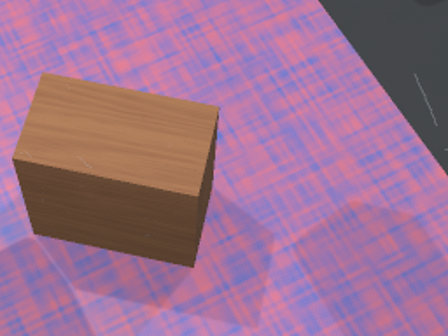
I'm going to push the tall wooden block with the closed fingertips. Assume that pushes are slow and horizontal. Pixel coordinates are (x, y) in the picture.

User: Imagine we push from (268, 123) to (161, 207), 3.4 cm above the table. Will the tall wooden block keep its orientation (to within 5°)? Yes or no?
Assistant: No
